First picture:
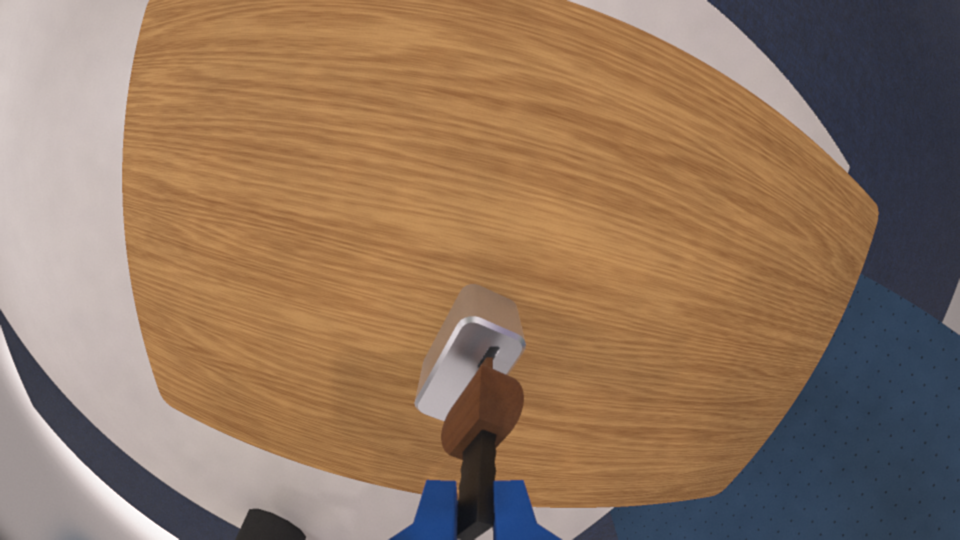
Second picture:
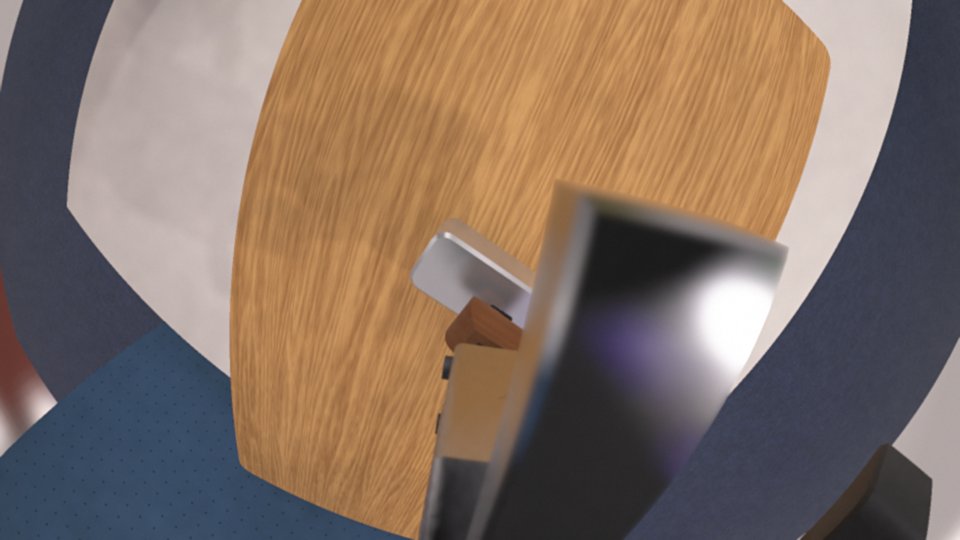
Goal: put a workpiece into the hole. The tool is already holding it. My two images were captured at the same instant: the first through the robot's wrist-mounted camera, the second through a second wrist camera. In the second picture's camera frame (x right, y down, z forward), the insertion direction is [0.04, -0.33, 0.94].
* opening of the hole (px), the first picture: [487, 358]
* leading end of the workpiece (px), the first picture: [483, 366]
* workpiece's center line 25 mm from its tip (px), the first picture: [481, 408]
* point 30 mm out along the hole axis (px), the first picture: [490, 409]
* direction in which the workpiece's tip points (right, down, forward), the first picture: [0.04, -0.36, 0.93]
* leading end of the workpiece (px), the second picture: [492, 310]
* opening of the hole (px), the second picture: [499, 314]
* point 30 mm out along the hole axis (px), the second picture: [500, 351]
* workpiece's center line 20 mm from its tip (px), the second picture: [491, 330]
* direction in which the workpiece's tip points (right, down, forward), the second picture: [0.04, -0.28, 0.96]
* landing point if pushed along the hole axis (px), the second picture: [492, 309]
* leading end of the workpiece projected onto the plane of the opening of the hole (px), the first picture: [483, 365]

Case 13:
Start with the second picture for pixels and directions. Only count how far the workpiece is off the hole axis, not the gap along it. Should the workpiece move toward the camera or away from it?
away

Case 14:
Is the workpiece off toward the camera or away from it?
toward

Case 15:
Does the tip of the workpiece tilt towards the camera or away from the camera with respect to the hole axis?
away

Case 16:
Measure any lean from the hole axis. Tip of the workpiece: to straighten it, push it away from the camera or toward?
Toward

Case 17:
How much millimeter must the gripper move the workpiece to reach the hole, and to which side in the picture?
3.4 mm to the right

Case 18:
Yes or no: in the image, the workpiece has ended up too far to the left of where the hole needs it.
Yes

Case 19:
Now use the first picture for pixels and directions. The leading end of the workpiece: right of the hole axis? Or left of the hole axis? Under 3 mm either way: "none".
none

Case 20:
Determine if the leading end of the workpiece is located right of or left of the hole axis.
left

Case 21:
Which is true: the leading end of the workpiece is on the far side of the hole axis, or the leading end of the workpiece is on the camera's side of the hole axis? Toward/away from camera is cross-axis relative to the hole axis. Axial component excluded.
far side

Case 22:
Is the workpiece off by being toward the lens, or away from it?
Away from the lens, 3.6 mm.
